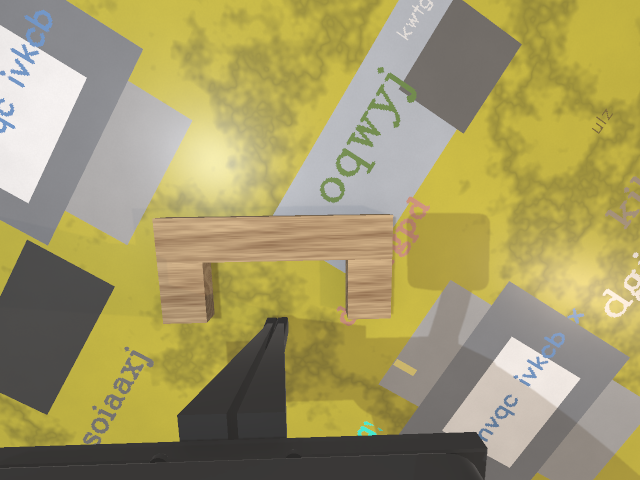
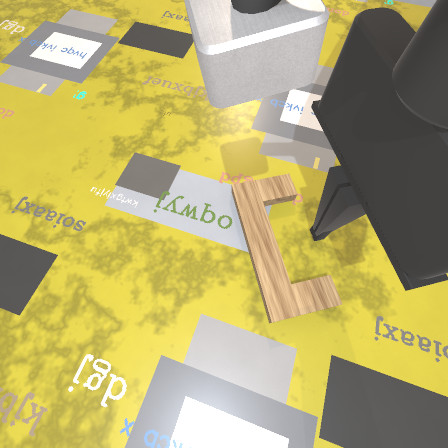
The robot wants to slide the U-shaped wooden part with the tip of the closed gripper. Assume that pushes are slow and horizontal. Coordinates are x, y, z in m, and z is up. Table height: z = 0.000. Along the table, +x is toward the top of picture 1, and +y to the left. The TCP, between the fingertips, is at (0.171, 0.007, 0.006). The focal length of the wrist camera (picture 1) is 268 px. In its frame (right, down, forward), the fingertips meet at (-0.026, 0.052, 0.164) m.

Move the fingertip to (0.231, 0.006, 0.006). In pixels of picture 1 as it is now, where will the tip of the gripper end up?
(277, 227)

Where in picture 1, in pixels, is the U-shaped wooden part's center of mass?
(277, 255)

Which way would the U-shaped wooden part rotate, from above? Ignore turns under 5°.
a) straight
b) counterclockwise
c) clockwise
a
